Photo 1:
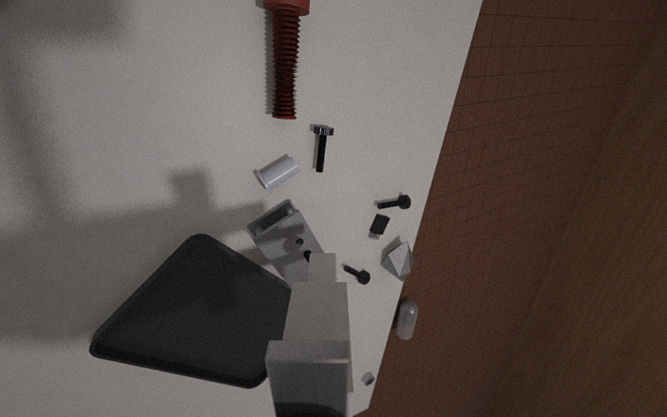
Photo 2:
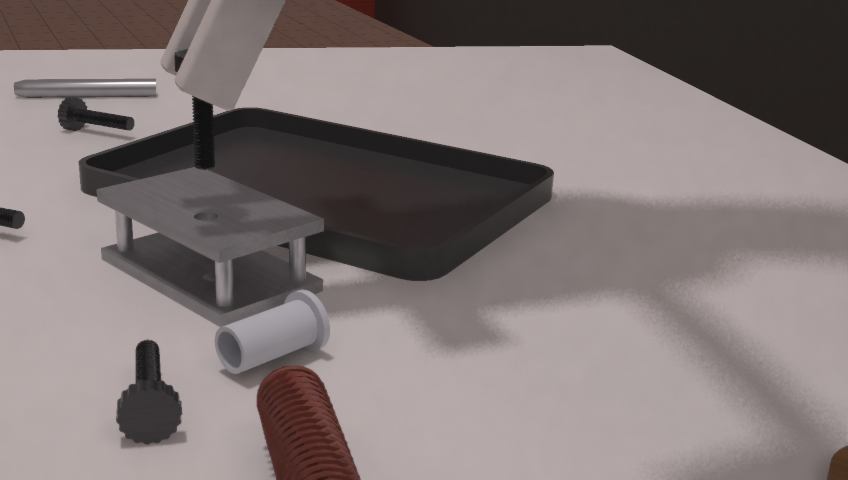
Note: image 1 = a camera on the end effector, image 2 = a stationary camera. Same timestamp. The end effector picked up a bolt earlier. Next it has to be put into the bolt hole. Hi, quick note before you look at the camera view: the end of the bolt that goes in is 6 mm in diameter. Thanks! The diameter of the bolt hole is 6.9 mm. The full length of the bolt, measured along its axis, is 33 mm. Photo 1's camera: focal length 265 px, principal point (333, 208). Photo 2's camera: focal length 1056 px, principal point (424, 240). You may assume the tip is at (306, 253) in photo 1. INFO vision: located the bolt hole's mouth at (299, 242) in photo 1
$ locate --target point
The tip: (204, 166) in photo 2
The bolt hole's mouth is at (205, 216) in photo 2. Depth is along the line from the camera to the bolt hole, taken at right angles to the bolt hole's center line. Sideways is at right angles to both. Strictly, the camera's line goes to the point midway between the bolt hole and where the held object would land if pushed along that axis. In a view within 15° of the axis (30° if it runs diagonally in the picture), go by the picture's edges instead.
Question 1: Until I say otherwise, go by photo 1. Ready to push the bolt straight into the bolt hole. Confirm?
Yes. It's lined up and straight, so guide it straight in.
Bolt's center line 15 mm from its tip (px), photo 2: (203, 116)
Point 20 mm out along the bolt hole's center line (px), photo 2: (203, 150)
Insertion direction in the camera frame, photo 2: [-0.05, 0.93, 0.37]
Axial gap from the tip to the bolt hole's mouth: 15 mm
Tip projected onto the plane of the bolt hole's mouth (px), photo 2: (206, 216)
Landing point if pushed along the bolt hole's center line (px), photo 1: (299, 242)
